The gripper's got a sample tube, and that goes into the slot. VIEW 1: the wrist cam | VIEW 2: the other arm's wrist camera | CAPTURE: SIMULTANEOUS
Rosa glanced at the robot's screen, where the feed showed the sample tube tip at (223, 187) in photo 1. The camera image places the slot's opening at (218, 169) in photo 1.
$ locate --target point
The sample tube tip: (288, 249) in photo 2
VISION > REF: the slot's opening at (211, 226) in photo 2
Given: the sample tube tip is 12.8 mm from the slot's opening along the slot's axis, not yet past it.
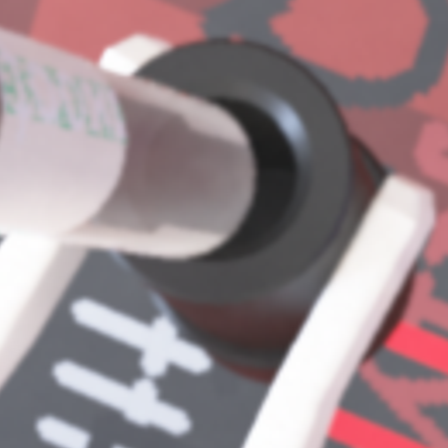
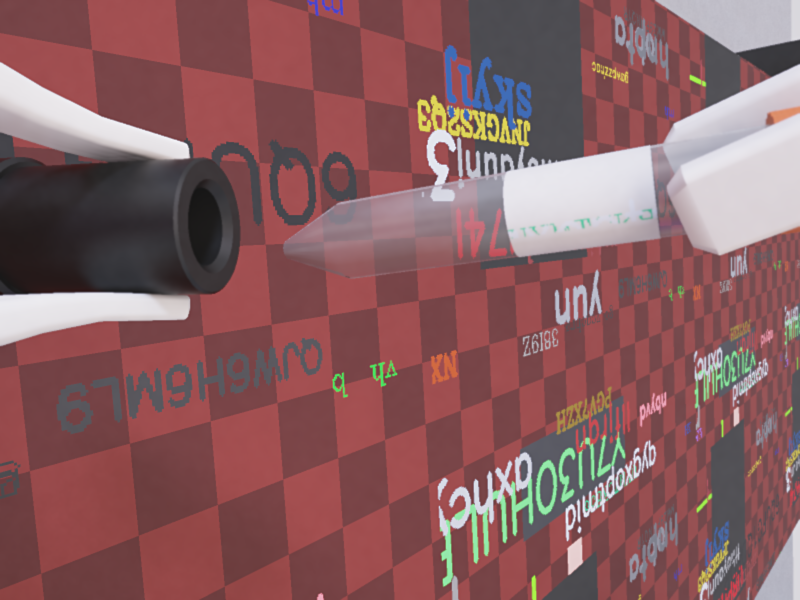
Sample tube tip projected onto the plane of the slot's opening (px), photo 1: (249, 219)

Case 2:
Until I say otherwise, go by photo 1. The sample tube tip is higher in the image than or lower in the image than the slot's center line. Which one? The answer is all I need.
Lower
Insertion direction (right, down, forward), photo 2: [-0.98, 0.00, 0.22]
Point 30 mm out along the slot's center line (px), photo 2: (410, 220)
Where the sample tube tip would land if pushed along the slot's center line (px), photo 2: (204, 251)

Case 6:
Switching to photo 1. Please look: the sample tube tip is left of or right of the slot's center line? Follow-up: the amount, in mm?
Right, 2.3 mm
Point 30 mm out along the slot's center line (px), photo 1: (145, 76)
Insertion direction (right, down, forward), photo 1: [-0.01, 0.12, 0.99]

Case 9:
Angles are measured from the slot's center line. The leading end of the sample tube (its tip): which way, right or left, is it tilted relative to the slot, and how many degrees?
Right, 10°

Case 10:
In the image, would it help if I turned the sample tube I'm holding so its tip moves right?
No

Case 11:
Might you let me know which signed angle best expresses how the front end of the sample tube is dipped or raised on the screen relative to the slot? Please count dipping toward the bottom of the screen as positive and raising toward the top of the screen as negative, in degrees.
-6°

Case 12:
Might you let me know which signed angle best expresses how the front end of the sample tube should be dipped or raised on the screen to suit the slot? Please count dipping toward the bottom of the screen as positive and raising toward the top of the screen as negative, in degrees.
+6°
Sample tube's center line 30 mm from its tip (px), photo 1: (51, 146)
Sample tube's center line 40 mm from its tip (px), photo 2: (577, 204)

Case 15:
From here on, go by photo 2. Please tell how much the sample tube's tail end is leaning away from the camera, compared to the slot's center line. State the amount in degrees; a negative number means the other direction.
-9

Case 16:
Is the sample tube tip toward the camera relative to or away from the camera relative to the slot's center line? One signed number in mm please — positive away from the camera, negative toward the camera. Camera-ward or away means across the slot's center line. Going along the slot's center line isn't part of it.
-2.6
